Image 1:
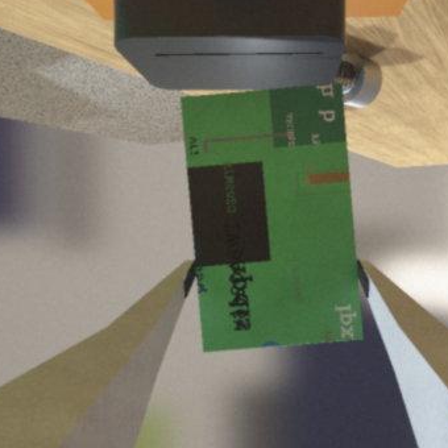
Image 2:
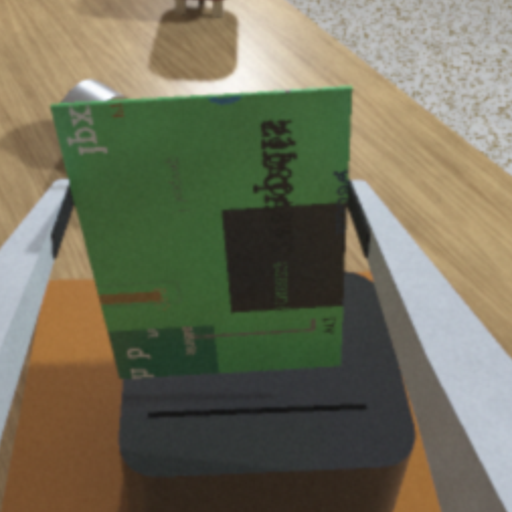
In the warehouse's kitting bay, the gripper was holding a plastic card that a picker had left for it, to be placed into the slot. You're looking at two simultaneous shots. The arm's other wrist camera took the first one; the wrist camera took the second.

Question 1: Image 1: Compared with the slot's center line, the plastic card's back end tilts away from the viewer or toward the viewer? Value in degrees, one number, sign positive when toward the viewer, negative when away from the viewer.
+1
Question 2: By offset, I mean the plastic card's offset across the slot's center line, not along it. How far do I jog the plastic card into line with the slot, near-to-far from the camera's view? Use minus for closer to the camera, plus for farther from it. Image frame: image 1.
-3.8 mm
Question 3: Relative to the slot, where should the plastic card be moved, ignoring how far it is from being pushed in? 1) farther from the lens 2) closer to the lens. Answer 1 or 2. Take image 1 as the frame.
2
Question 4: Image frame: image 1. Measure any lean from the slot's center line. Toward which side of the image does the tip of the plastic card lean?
Left
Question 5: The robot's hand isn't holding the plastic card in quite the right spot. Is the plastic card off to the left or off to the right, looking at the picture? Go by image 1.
It's off to the right.
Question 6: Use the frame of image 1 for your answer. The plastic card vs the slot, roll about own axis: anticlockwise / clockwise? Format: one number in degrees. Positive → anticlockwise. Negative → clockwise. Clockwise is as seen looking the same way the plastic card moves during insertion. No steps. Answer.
-1
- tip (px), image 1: [261, 90]
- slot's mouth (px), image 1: [238, 54]
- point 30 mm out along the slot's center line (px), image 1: [239, 146]
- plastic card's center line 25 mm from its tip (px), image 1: [267, 165]
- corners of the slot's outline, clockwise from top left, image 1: [156, 54], [320, 52], [320, 54], [158, 55]
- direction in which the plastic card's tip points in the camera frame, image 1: [-0.09, -1.00, -0.02]
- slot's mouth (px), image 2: [258, 410]
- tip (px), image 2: [229, 371]
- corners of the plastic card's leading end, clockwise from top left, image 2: [125, 376], [334, 363], [334, 366], [125, 379]
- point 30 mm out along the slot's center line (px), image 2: [264, 337]
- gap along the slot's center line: 10.5 mm
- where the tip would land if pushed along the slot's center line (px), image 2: [229, 395]
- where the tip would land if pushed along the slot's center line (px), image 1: [261, 58]
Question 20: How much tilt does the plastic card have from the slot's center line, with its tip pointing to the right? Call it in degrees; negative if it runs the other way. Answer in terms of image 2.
+5
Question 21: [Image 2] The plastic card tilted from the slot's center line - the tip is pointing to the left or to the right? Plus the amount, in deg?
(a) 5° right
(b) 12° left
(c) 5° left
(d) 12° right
a
